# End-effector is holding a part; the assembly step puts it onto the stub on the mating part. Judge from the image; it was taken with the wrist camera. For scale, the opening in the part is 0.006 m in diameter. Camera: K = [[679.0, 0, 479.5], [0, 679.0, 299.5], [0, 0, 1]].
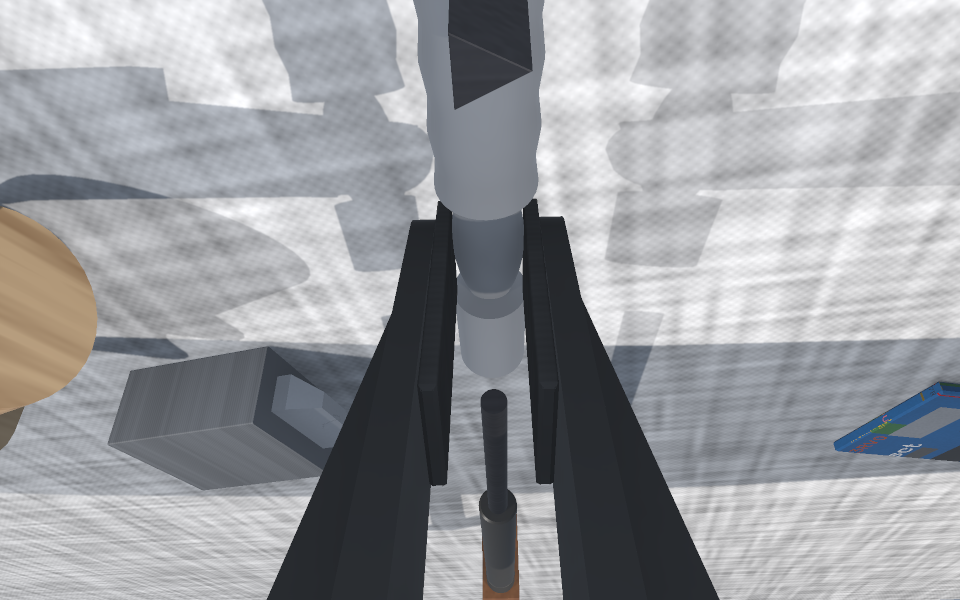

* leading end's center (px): (492, 350)
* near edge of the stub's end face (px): (494, 413)
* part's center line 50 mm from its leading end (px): (484, 147)
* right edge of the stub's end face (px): (507, 400)
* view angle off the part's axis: 29.3 deg
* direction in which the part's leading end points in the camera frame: [0.03, 0.55, 0.83]
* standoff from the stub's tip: 18.5 mm
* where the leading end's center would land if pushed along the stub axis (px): (494, 394)
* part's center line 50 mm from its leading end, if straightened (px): (484, 147)
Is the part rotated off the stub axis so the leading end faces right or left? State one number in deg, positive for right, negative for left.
0.0
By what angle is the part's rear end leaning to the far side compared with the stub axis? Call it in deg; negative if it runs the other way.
0.0
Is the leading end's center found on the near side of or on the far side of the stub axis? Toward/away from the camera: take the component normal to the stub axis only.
far side
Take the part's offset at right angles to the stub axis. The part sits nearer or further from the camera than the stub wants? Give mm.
Further, 1.5 mm.
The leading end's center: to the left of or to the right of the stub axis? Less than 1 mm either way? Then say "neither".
neither
